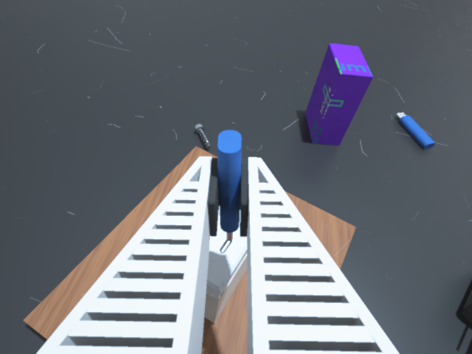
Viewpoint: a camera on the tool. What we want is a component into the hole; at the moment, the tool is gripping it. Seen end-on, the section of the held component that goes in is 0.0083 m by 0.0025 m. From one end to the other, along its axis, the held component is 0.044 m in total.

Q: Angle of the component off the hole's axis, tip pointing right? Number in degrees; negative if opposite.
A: 6

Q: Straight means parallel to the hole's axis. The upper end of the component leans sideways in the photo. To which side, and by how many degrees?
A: Left, 6°

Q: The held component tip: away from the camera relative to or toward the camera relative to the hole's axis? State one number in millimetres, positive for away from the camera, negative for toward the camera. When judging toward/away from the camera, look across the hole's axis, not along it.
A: -7

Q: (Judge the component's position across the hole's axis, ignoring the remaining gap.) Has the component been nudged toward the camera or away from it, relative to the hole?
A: Toward it

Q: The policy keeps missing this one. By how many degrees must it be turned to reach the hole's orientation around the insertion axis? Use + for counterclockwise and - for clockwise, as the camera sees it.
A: -29°

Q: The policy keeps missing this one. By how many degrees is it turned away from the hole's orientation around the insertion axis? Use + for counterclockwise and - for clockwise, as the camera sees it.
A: 29°

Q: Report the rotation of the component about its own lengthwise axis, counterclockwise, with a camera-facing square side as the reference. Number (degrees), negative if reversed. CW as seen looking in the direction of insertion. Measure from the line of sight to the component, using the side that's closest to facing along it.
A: -2

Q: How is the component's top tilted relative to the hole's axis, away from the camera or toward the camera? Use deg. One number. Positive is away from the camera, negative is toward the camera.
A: 5

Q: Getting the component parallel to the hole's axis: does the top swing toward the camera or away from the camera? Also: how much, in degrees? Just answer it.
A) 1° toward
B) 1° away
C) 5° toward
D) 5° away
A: C

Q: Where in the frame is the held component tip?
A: (229, 232)

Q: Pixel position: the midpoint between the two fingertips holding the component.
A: (230, 175)

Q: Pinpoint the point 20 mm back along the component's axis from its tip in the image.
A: (229, 197)

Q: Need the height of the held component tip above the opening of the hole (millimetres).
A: 24

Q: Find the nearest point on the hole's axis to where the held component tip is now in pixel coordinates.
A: (231, 216)

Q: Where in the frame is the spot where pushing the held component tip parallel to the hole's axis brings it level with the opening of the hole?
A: (224, 260)

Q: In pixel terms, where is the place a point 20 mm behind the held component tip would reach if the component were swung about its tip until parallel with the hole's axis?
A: (235, 202)
